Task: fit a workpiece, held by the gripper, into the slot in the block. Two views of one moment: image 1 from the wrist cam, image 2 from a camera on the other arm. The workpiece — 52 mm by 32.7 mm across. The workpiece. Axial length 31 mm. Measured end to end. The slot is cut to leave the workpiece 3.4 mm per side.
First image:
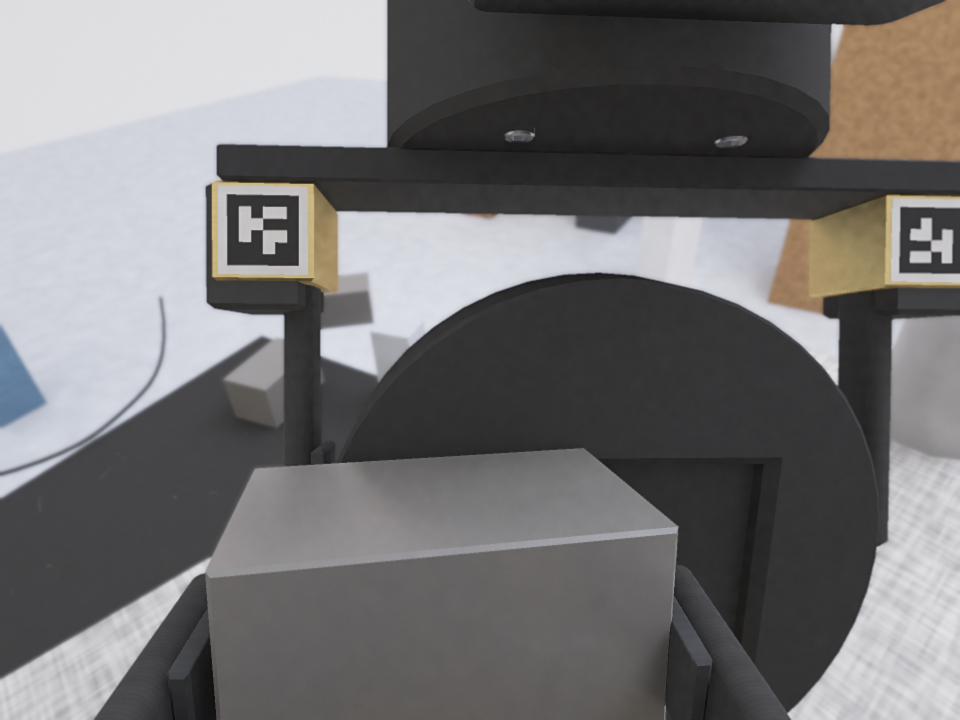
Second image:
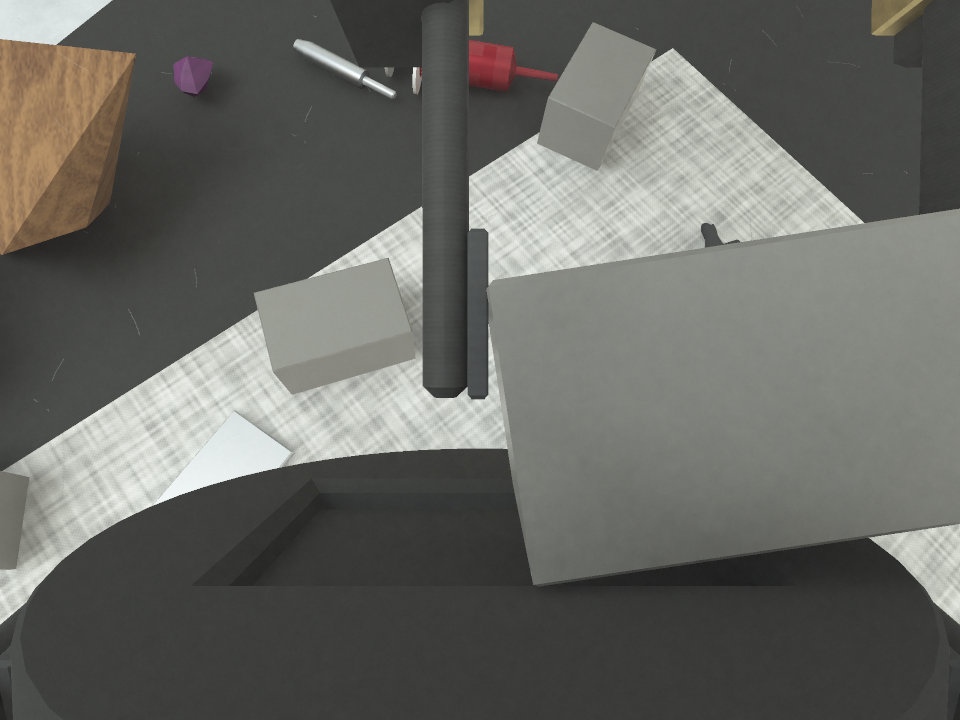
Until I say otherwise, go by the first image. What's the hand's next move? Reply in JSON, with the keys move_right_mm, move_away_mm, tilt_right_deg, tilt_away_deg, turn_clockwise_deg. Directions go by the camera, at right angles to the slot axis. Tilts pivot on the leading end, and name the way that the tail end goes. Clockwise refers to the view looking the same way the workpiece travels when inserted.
{"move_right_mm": 27.2, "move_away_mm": 13.8, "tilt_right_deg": -9, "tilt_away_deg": 1, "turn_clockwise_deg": 0}
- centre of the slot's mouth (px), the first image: [596, 573]
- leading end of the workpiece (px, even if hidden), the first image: [429, 552]
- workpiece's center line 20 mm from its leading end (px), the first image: [447, 626]
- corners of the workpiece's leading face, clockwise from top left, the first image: [259, 470], [579, 450], [573, 622], [270, 659]
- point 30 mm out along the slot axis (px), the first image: [653, 707]
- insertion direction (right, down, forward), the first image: [-0.05, -0.21, 0.98]
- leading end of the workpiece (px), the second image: [724, 496]
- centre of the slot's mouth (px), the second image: [490, 518]
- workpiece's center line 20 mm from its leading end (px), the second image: [706, 341]
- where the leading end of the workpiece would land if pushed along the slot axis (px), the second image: [723, 537]
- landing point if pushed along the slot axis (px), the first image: [430, 535]
